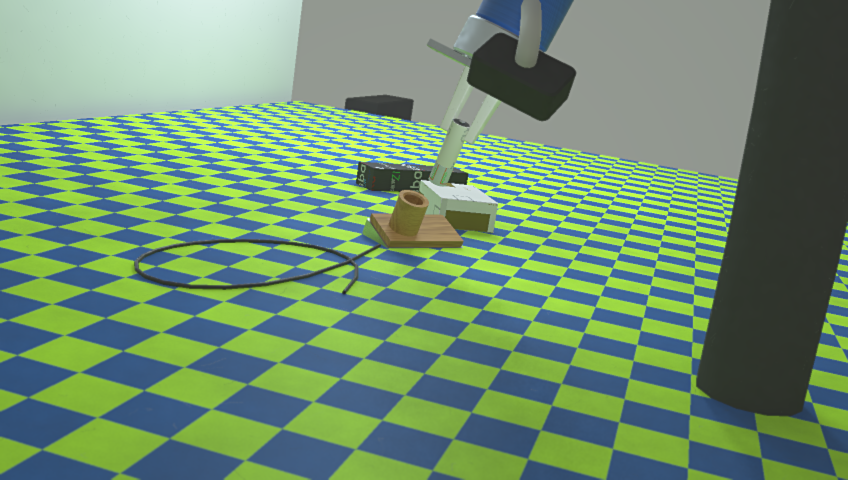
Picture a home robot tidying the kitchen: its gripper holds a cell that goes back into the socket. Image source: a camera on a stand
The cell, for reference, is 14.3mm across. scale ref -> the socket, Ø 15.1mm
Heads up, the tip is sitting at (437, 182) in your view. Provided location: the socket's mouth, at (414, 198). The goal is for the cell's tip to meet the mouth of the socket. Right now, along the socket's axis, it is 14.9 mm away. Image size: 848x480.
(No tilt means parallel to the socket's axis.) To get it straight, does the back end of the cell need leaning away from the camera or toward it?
Toward the camera
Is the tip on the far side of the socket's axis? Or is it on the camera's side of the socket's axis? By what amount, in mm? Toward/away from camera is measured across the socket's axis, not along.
far side, 9 mm
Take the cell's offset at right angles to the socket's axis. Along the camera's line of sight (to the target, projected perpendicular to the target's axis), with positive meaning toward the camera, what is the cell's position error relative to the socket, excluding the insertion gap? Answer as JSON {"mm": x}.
{"mm": -9}
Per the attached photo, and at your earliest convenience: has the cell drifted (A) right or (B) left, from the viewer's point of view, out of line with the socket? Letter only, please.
A
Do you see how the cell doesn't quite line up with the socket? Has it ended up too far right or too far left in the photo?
It's ended up too far right.
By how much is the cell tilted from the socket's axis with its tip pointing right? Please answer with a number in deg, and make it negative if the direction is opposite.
-1
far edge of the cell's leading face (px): (438, 179)
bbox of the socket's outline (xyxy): [404, 193, 423, 204]
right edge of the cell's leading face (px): (446, 185)
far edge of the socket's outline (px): (415, 194)
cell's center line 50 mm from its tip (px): (461, 122)
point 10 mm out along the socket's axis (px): (418, 187)
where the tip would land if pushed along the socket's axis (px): (430, 198)
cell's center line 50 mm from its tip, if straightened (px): (459, 124)
